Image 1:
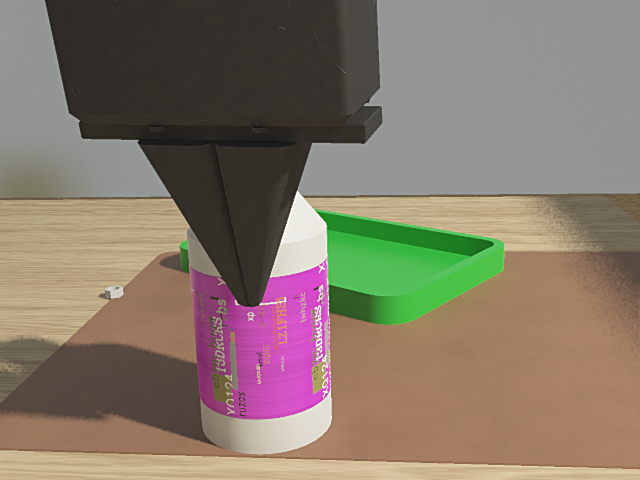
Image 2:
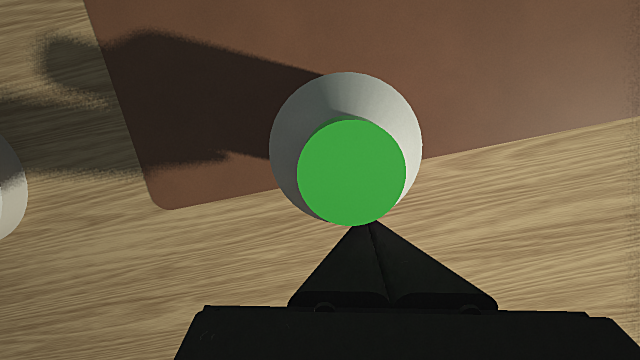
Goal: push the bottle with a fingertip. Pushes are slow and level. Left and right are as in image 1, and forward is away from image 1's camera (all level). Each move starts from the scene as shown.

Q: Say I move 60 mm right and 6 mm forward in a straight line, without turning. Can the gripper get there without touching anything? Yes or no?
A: Yes

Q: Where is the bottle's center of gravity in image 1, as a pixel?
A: (261, 307)

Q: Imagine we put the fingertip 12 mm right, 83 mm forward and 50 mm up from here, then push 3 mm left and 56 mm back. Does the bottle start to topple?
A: Yes
